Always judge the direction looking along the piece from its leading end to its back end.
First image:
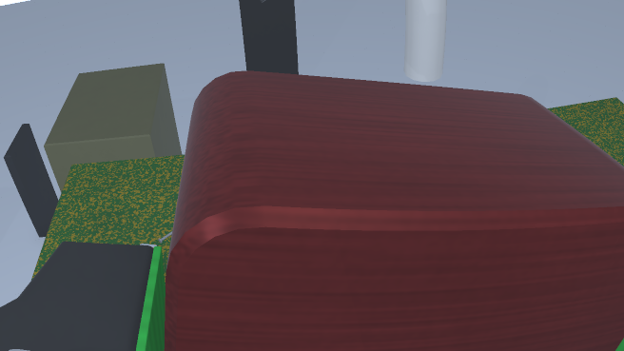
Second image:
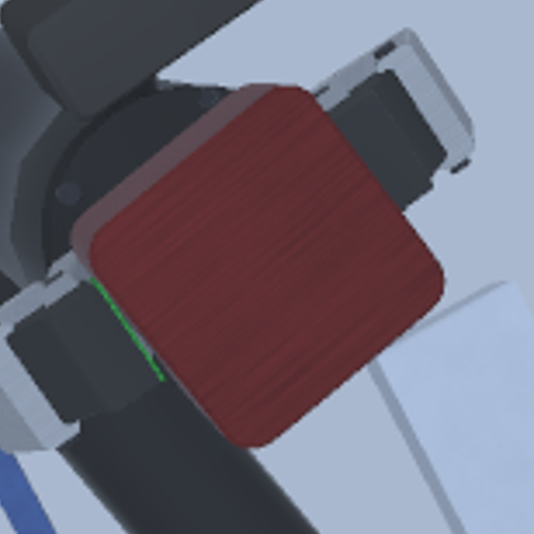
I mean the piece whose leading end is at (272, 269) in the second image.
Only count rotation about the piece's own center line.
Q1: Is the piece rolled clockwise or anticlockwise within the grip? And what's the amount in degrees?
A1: Anticlockwise, 4 deg
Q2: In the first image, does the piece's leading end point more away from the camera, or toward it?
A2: Away
